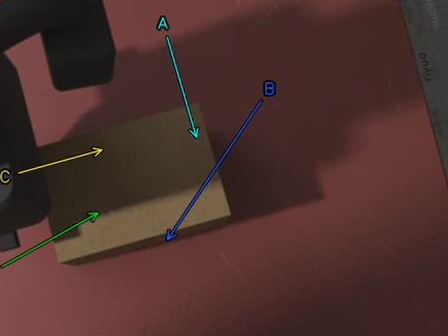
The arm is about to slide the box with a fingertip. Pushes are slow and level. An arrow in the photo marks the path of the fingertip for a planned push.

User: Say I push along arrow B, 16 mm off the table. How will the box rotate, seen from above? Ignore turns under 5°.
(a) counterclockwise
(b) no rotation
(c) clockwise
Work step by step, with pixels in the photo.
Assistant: The push goes from (261, 100) to (167, 239).
In the photo, it goes mostly down.
The center of mass is at (133, 188).
The push's line passes right of the center of mass.
Pushing down, right of the center of mass, turns it clockwise.
Answer: c
